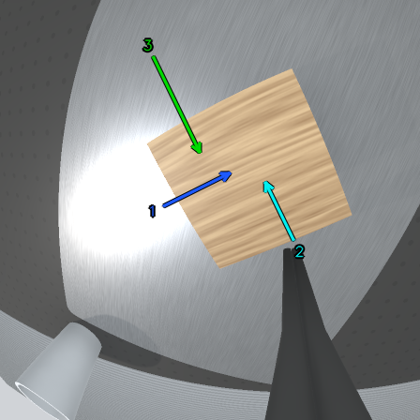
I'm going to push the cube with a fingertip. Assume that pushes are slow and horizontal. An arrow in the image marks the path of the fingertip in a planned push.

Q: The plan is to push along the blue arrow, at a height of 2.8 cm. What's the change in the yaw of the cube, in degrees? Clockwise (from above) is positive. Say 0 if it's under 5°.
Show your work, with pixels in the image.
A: The push goes from (164, 205) to (229, 173).
In the image, it goes mostly right.
The center of mass is at (254, 162).
The push's line passes through the center of mass.
Pushing right, through the center of mass, slides it with almost no turn.
Answer: 0
